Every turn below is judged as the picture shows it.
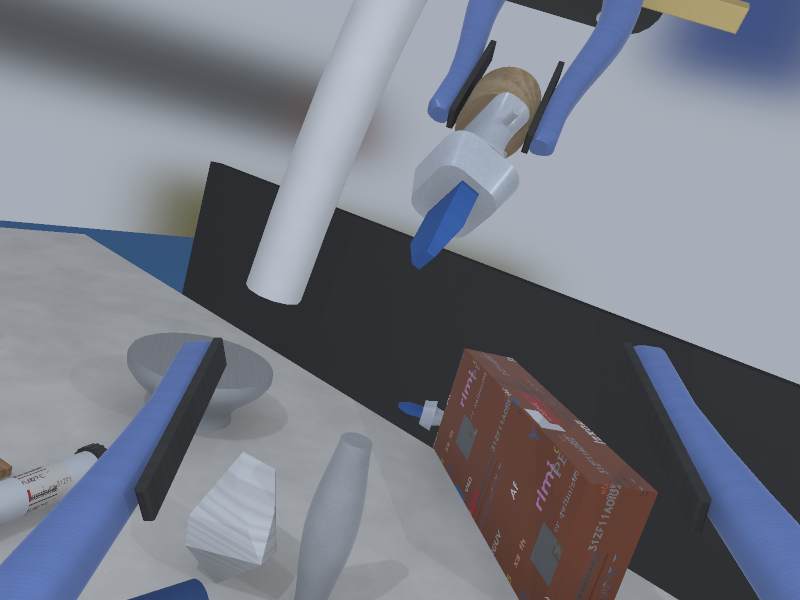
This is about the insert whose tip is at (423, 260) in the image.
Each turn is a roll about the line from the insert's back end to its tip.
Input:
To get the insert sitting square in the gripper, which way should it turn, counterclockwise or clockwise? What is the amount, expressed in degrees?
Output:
counterclockwise, 26.5°
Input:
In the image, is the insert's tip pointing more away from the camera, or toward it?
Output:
toward
